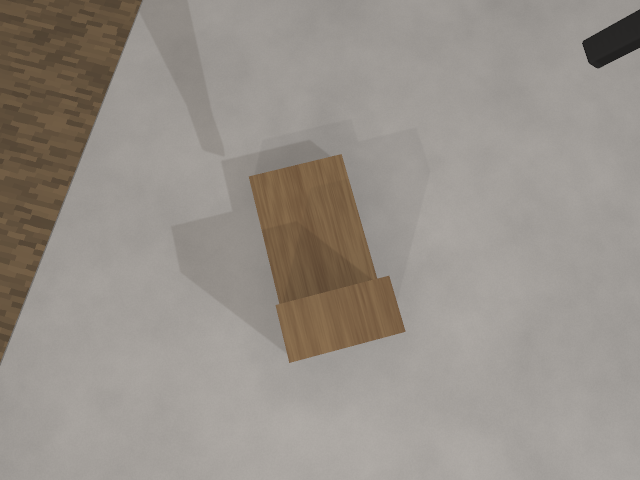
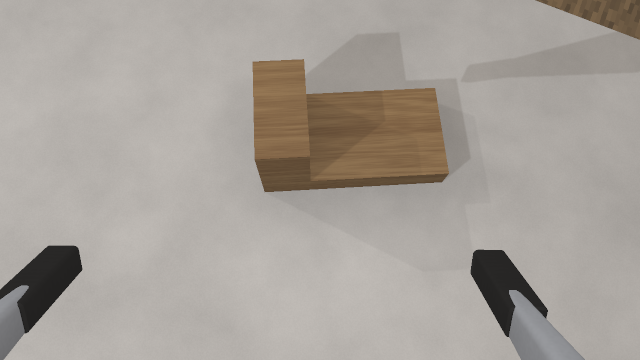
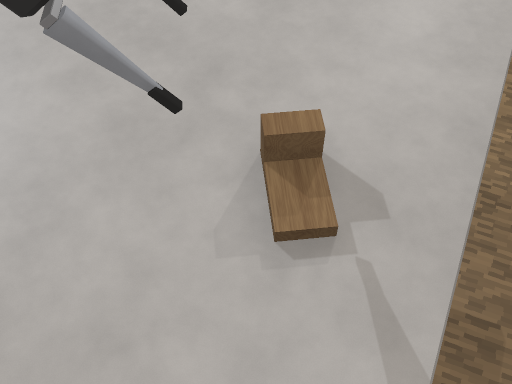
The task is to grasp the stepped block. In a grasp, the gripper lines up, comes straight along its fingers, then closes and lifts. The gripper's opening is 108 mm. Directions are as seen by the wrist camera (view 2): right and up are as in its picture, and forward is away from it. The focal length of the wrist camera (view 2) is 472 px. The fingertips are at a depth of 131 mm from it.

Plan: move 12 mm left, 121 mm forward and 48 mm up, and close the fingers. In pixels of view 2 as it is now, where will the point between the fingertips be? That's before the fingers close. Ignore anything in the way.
(275, 132)

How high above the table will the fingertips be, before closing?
42 mm

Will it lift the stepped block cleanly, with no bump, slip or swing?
Yes
